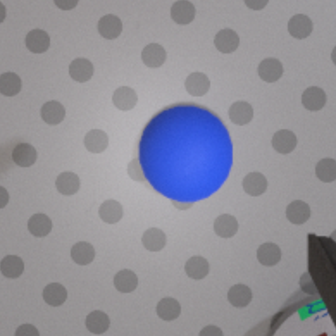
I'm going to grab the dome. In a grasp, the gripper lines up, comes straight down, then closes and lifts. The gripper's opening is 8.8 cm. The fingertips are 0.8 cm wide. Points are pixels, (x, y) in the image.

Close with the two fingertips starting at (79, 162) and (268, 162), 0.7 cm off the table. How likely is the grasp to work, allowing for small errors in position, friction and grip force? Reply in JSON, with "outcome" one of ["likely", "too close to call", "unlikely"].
{"outcome": "too close to call"}
